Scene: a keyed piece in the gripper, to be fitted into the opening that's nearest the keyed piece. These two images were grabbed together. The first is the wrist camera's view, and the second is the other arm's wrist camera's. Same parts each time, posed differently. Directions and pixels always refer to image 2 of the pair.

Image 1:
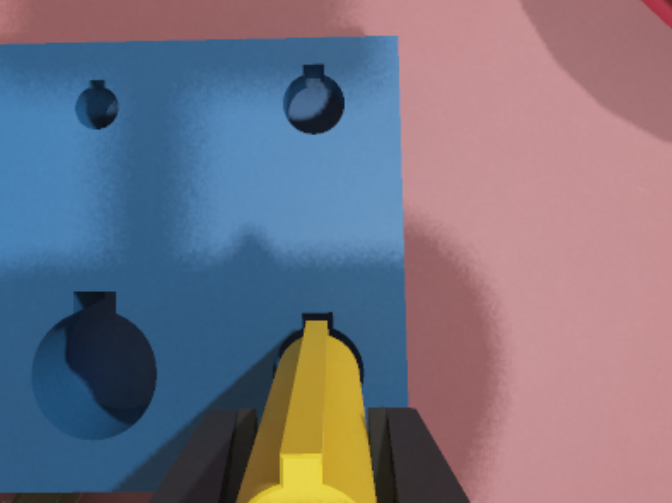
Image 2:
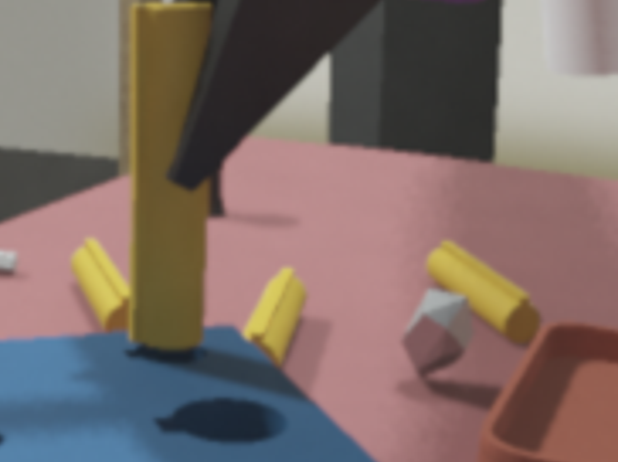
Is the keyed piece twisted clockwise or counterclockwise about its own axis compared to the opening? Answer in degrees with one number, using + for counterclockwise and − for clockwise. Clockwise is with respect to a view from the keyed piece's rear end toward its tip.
0.0
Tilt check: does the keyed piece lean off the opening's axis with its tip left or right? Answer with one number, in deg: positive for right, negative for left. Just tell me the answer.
0.0
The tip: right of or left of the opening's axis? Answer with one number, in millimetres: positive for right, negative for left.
0
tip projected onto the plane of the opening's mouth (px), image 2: [171, 351]

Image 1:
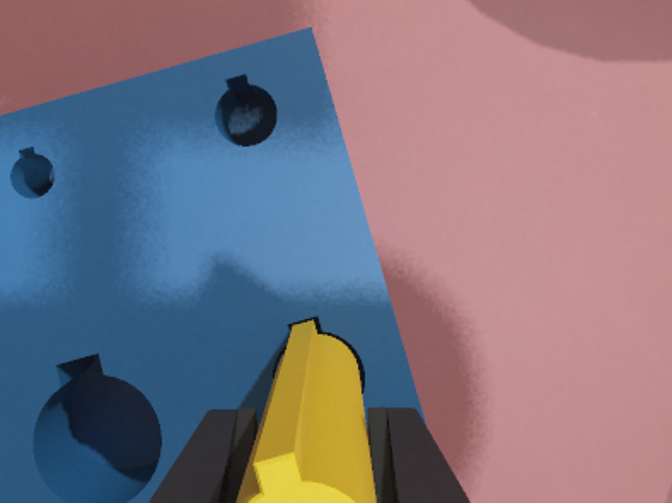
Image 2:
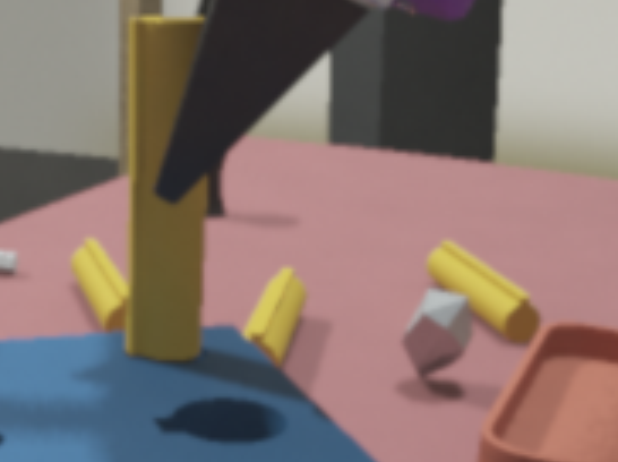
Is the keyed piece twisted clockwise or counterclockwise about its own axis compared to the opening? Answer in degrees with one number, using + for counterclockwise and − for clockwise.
0.0
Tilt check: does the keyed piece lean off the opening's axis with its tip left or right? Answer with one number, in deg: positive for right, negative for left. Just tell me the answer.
-0.2
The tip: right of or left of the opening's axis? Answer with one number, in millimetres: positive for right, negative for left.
-1
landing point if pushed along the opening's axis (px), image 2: [168, 351]
